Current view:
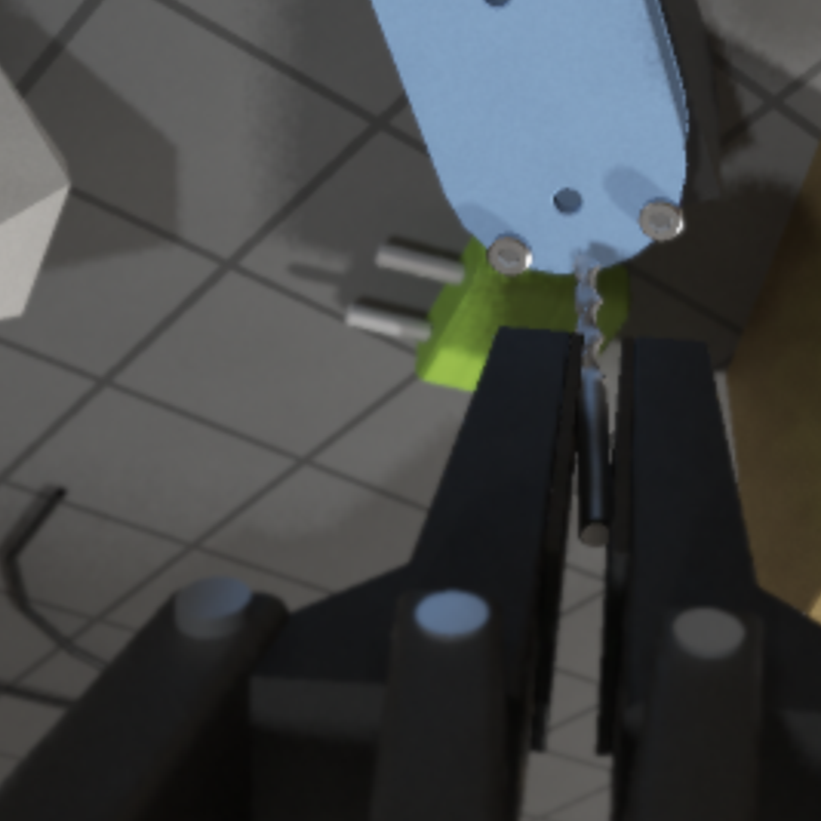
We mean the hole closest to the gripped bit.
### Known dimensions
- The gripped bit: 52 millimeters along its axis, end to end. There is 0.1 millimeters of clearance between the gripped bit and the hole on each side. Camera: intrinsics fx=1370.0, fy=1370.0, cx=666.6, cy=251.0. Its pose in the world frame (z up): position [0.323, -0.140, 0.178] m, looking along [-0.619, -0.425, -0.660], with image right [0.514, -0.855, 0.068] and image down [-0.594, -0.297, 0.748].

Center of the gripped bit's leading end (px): (587, 261)
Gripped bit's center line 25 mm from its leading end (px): (591, 372)
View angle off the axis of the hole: 26°
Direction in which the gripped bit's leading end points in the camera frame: [-0.07, -0.47, 0.88]
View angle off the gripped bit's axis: 28°
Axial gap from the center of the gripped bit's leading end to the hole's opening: 8.7 mm
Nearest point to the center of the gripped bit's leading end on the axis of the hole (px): (560, 232)
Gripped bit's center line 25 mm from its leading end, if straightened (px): (568, 371)
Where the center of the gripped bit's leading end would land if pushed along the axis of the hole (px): (593, 230)
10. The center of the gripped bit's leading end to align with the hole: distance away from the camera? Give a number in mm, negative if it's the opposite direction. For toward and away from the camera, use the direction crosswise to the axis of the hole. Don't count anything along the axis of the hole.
-3.3
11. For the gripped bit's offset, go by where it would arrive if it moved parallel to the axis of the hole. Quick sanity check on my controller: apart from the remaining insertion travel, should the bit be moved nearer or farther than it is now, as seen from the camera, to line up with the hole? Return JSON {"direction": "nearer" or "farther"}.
{"direction": "nearer"}
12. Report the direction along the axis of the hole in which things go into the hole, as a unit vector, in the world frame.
[-0.26, -0.27, -0.93]
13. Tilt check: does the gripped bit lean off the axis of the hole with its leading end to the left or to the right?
Left
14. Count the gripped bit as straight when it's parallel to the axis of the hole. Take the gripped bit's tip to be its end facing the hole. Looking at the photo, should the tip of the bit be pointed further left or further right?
It should be pointed further right.
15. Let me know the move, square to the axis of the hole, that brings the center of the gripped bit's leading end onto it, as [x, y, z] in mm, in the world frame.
[1.6, 4.6, -1.7]
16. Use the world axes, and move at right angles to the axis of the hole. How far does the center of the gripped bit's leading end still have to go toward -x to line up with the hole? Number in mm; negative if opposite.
-1.6
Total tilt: 6°
